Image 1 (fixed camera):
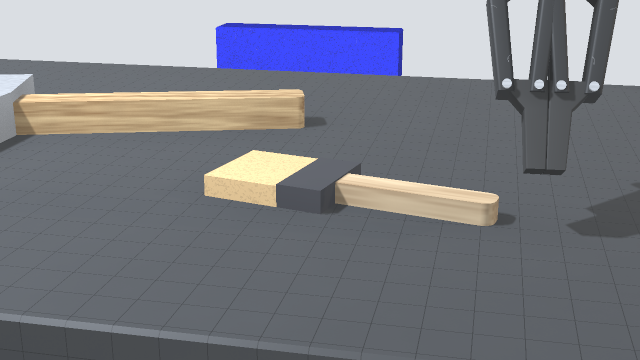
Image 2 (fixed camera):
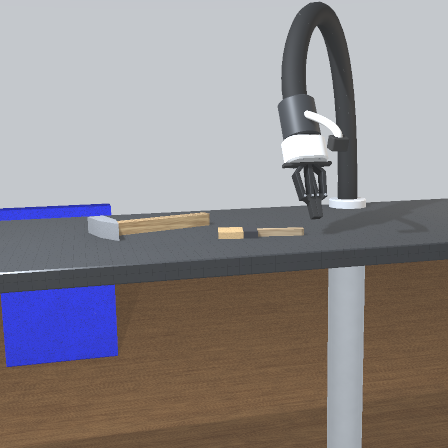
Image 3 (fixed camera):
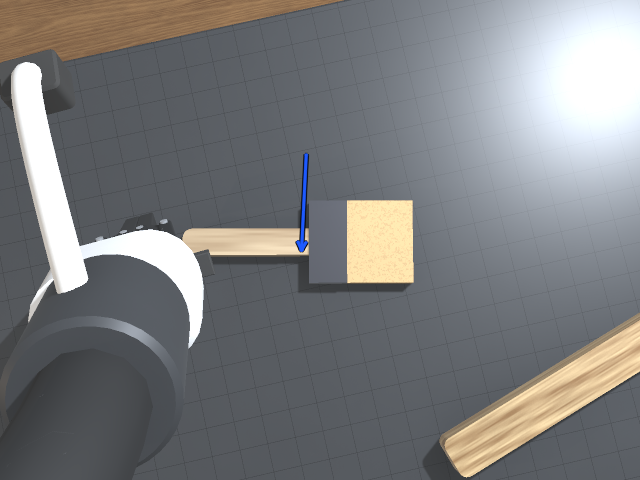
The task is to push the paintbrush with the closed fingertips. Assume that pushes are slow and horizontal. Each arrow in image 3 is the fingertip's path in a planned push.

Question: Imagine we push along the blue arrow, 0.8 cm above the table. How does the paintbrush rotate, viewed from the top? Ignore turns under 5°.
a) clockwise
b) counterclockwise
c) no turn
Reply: b
